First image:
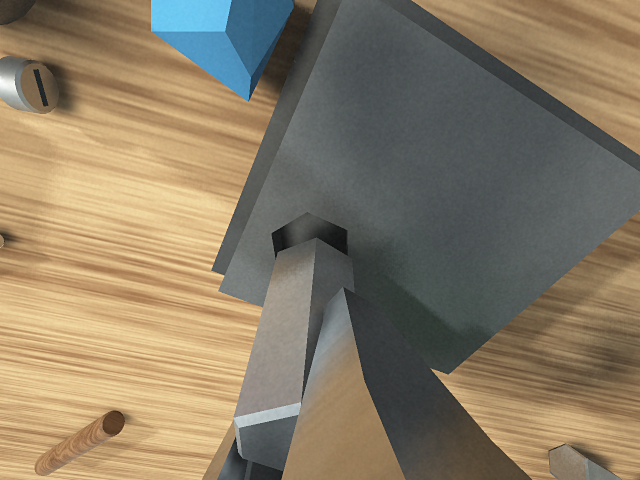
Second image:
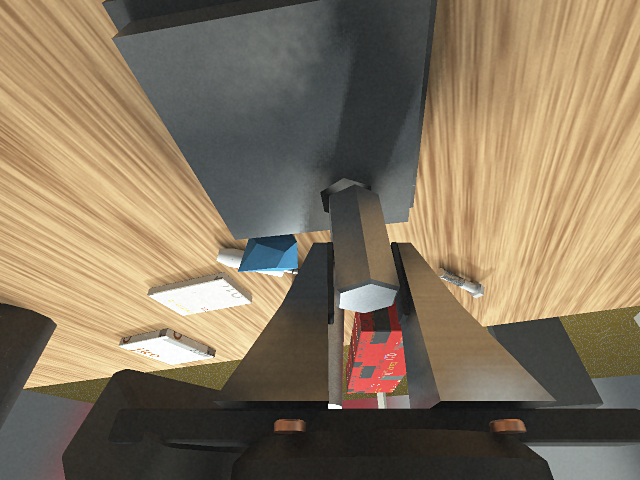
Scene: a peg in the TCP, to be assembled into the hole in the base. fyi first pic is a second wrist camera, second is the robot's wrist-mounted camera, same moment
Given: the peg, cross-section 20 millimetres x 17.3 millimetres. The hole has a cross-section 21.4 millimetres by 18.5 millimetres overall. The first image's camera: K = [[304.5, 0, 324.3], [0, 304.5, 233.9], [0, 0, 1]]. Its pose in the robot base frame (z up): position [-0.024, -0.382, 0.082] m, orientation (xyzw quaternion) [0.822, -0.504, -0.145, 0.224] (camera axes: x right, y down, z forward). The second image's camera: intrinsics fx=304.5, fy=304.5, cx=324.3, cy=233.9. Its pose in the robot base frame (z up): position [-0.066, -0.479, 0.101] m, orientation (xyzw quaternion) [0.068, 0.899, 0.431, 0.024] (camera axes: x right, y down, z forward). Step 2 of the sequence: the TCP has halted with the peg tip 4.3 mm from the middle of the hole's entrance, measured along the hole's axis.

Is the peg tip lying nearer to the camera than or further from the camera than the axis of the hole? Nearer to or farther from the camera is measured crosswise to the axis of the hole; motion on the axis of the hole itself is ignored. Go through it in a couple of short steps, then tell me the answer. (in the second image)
The second image: leading end at (352, 203), hole at (346, 199)
The first image: leading end at (313, 269), hole at (310, 250)
Let g be the gap along the axis, d the offset away from the second image's camera, and s the offset to the right in the second image
s ≈ 2.1 mm
In the second image it looks 1.5 mm out along the axis: 0.71 g + 0.71 d - 0.01 s = 1.5
In the first image it looks 1.2 mm across the axis (right is positive): -0.93 d - 0.37 s = 1.2
Solving: g = 4.3 mm, d = -2.1 mm
=> Nearer
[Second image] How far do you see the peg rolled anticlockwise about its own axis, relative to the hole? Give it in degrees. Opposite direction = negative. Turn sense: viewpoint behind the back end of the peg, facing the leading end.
-8
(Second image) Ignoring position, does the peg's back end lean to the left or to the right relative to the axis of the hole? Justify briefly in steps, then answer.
Leading end at (352, 203)
30 mm back along its center line: (363, 274)
If it were straight, that would be at (359, 274)
The difference has a component of 3.5 px to the right
At about 3.34 px/mm, that's 3.5 / 3.34 = 1.0 mm
Its back end leans asin(1.0 / 30) = 2° that way, so its leading end points to the left
=> Right
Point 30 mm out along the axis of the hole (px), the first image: (301, 350)
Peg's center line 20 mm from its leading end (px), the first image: (307, 337)
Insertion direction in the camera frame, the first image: [0.01, -0.51, 0.86]
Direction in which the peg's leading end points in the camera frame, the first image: [0.03, -0.54, 0.84]
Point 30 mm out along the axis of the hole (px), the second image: (352, 266)
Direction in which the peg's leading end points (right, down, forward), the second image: [-0.05, -0.78, 0.63]
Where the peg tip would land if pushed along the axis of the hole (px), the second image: (351, 195)
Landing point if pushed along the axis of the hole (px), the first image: (314, 259)
